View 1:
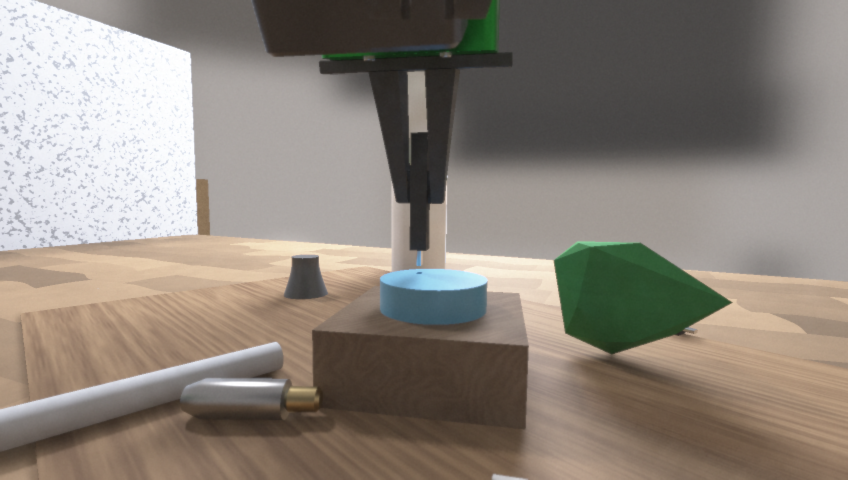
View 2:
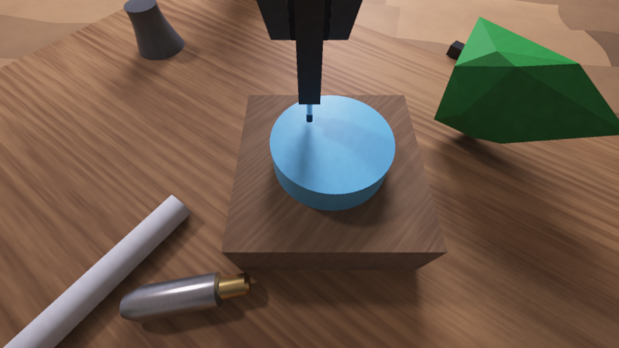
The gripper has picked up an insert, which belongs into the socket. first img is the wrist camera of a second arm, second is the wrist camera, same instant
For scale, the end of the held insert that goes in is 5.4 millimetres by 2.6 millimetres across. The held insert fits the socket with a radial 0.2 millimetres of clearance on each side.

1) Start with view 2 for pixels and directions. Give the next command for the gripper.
It's lined up and straight, so slide it straight in.
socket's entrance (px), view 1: (419, 273)
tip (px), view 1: (419, 265)
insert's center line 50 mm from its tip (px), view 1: (420, 170)
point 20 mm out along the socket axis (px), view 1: (419, 235)
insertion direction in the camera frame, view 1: [-0.01, 1.00, 0.10]
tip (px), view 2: (309, 110)
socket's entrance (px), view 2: (309, 117)
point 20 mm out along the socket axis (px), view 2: (309, 81)
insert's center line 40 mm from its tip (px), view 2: (309, 16)
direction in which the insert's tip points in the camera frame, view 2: [0.00, 0.52, 0.85]
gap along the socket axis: 4 mm
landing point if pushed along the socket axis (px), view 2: (309, 117)
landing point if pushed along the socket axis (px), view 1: (419, 273)
